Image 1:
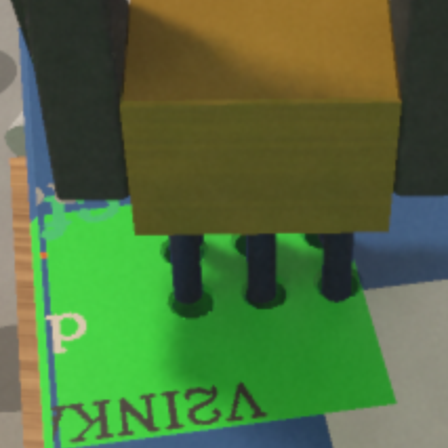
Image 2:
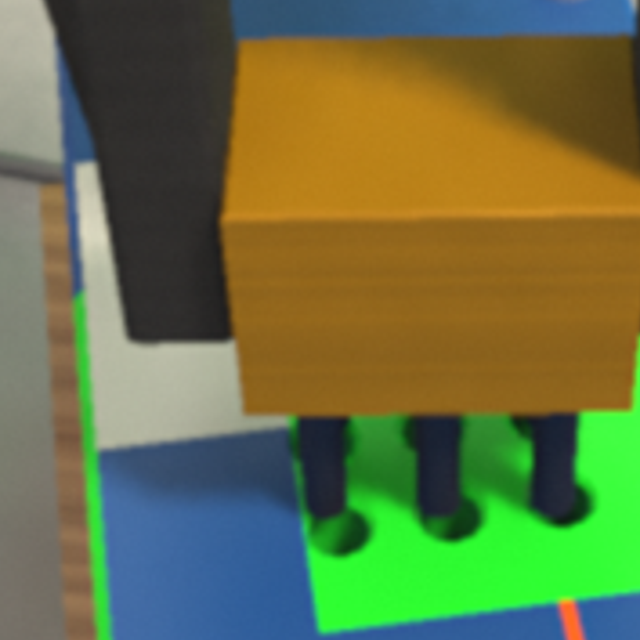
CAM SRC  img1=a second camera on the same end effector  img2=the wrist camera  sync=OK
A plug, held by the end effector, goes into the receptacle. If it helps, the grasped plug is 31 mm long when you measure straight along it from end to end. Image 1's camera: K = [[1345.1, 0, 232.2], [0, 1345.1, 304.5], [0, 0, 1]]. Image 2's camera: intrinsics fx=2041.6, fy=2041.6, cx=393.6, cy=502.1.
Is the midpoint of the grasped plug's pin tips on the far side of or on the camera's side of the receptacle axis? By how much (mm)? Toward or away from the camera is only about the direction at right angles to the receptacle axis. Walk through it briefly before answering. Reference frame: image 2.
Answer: Image 2: tip at x=438, y=459, receptacle at x=441, y=468
Image 1: tip at x=261, y=264, receptacle at x=259, y=265
Let g be the gap along the axis, d the offset away from image 2's camera, and s the offset to the right in image 2
s ≈ -0.2 mm
In image 2 it looks 0.7 mm out along the axis: 0.61 g + 0.79 d = 0.7
In image 1 it looks 0.1 mm out along the axis: 0.71 g - 0.7 d + 0.02 s = 0.1
Solving: g = 0.6 mm, d = 0.4 mm
So: Far side, 0.4 mm
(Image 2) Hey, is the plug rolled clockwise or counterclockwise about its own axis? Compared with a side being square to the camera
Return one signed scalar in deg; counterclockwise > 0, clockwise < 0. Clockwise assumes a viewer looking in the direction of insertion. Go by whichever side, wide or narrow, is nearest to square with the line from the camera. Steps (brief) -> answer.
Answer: Across its tip, its midline runs from x=312, y=461 to x=564, y=458
Square to the camera, that would run from x=312, y=461 to x=564, y=458
So it's rolled about 0°
So: 0
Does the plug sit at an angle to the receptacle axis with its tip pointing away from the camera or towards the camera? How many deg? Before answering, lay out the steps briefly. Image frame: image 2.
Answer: Tip at x=438, y=459
30 mm back along its center line: x=434, y=132
If it were straight, that would be at x=439, y=152
The difference has a component of 20.0 px away from the camera
At about 11.42 px/mm, that's 20.0 / 11.42 = 1.8 mm
Its top leans asin(1.8 / 30) = 3° that way, so its tip points towards the camera
So: Towards, 3°
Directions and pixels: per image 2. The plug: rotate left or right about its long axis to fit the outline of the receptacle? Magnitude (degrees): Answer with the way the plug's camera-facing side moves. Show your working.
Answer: Across its tip, its midline runs from x=312, y=461 to x=564, y=458
Matched to the receptacle, that would run from x=313, y=475 to x=562, y=444
So it's rolled about 9° left
So: Right, 9°
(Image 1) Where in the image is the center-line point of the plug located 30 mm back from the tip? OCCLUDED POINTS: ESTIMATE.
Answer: x=259, y=49
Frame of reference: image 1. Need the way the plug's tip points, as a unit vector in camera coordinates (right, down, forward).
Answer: [0.02, 0.65, 0.76]
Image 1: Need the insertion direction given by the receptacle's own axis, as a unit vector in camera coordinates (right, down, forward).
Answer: [0.03, 0.69, 0.72]
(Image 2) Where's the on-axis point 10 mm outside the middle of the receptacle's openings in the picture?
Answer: x=441, y=378
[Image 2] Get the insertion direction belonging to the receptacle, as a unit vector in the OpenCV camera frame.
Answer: [0.01, 0.60, 0.80]
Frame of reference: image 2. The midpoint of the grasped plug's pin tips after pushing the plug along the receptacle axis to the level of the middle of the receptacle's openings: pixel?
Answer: x=438, y=464
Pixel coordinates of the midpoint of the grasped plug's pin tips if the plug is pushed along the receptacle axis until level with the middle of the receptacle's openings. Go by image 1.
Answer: x=261, y=268
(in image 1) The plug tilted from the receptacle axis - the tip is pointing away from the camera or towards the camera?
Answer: Away
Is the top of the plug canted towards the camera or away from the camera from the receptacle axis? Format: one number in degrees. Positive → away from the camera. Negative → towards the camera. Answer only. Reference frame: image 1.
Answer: -3
